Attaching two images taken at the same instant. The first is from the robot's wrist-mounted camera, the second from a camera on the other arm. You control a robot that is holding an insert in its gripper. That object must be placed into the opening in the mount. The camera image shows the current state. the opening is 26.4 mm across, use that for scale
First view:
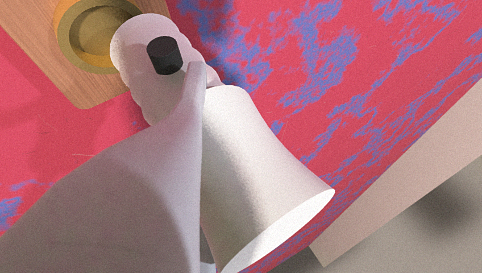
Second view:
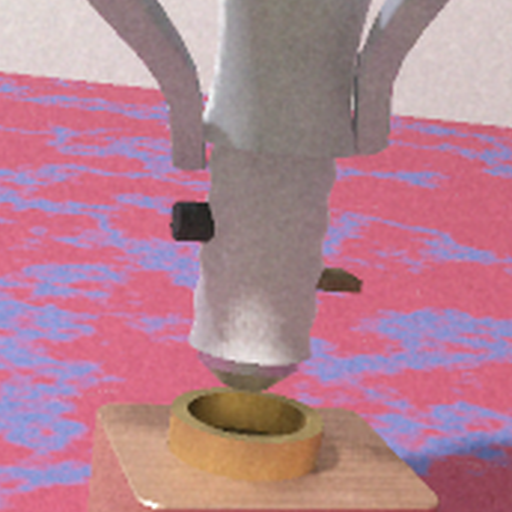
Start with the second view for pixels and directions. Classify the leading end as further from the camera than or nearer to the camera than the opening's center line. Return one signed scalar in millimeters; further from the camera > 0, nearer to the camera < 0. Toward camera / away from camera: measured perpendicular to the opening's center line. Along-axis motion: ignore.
11
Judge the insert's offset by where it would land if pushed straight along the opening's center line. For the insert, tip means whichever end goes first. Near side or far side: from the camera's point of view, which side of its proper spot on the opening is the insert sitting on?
Far side
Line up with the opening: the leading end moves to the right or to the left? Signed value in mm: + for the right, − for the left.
1
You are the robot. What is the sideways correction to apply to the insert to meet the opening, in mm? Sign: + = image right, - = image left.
+1 mm
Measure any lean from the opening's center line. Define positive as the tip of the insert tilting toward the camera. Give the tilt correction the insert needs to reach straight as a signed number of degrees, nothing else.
-3
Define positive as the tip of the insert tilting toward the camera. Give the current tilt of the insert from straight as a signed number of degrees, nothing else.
3
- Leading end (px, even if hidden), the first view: (139, 36)
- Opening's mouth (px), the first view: (107, 38)
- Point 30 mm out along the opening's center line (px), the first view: (132, 87)
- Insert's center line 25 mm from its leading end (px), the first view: (166, 74)
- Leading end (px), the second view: (245, 383)
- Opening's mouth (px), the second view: (247, 413)
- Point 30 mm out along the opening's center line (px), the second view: (264, 281)
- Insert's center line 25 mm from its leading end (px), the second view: (258, 275)
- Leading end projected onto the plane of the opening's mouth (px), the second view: (243, 396)
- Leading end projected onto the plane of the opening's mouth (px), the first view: (137, 32)
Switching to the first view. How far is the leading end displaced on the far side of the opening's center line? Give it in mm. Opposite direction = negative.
3
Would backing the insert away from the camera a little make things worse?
Yes
